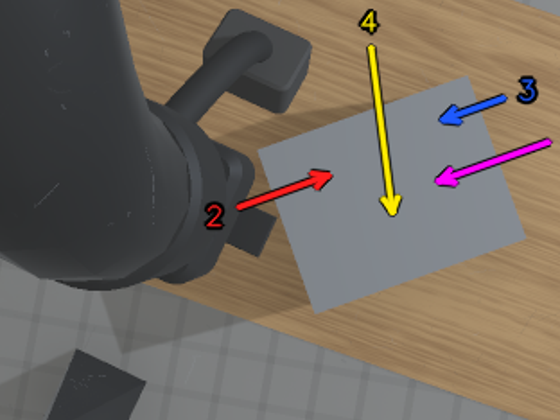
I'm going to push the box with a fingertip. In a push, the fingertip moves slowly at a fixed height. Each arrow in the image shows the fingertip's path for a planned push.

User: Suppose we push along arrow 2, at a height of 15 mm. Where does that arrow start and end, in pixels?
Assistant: From [239, 207] to [327, 175]

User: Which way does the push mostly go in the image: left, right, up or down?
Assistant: right

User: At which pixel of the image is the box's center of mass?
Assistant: [391, 194]

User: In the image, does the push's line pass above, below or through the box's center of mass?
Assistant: Above it

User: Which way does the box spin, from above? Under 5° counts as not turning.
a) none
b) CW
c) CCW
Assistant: b
